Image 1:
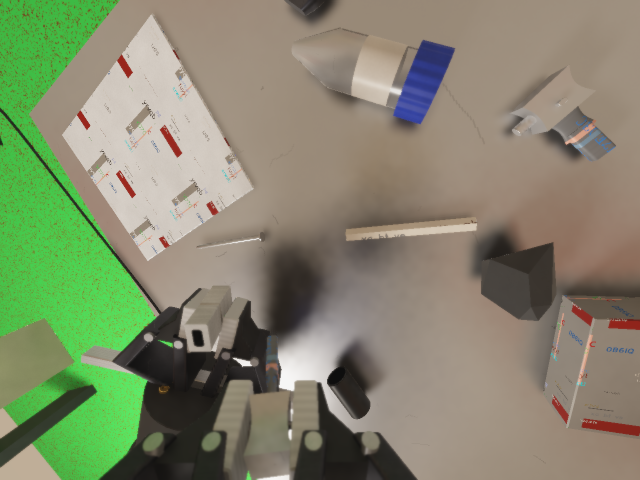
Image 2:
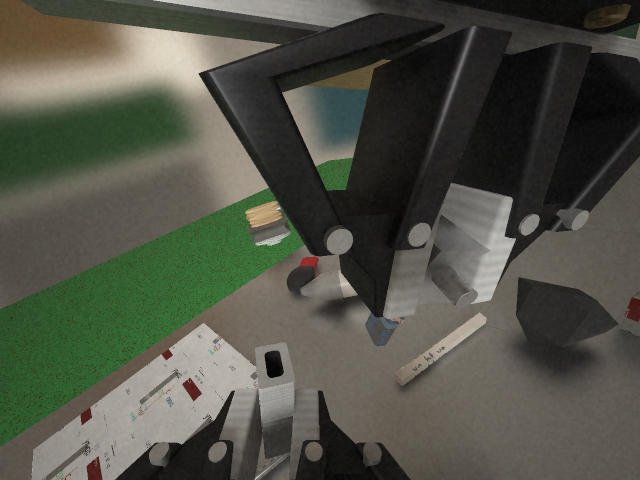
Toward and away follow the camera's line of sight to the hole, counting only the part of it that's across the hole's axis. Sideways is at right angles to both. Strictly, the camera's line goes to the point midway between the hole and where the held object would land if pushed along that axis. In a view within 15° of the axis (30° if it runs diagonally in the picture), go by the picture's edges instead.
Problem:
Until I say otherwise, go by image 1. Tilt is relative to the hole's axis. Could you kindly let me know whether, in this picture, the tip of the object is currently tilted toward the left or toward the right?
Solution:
The tip is tilted toward the left.

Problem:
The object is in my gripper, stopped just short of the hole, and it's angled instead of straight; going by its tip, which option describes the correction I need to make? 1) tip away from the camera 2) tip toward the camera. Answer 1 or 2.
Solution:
1

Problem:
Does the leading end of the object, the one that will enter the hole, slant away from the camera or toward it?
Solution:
toward

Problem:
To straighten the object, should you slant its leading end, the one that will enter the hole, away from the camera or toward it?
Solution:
away

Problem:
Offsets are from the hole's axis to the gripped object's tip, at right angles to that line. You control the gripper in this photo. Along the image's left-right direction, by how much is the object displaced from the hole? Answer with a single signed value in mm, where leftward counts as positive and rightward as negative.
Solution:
-31 mm

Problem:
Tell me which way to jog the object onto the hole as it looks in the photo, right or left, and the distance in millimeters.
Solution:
Left, 31 millimeters

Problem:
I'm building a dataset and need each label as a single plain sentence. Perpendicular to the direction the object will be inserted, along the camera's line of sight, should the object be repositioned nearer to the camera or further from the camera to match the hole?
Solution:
It should be repositioned further from the camera.

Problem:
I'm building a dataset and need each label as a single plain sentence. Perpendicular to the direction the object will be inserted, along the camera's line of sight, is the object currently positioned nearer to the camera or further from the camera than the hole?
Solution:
It is positioned nearer to the camera.
